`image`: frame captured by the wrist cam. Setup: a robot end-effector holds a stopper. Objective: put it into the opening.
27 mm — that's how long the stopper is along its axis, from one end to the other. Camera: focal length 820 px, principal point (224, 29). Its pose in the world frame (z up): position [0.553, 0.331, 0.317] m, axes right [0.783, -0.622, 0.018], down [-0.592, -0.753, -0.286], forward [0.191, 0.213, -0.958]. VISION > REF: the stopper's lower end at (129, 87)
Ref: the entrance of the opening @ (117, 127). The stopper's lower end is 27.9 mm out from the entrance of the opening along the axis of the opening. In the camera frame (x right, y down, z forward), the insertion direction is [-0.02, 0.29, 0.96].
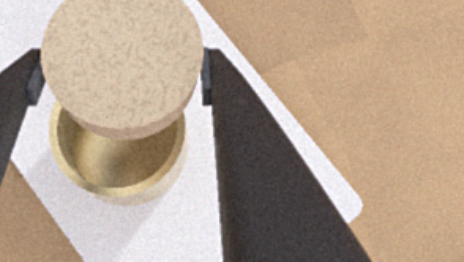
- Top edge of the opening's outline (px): (119, 68)
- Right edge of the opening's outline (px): (177, 127)
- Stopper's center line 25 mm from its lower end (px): (123, 53)
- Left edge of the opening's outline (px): (57, 127)
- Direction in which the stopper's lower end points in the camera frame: [-0.05, 0.37, 0.93]
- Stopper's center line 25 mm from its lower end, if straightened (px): (119, 62)
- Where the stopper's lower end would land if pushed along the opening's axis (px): (139, 109)
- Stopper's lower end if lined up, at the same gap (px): (105, 107)
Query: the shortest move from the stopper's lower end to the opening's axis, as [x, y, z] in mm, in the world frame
[-7.7, -0.2, 0.0]
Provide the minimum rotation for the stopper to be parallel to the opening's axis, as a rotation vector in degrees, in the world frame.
[3, -5, 0]
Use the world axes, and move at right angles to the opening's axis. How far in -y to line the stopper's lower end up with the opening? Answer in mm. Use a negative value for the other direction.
0
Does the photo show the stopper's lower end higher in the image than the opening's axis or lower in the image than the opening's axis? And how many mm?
Higher, 5 mm
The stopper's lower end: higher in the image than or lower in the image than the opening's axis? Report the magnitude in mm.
Higher, 5 mm
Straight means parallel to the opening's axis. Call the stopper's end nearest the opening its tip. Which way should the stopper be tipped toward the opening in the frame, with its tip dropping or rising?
rising
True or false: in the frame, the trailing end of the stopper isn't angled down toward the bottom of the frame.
True
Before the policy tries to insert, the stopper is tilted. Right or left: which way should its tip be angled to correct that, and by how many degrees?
Right, 2 degrees
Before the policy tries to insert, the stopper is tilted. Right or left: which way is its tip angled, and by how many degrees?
Left, 2 degrees
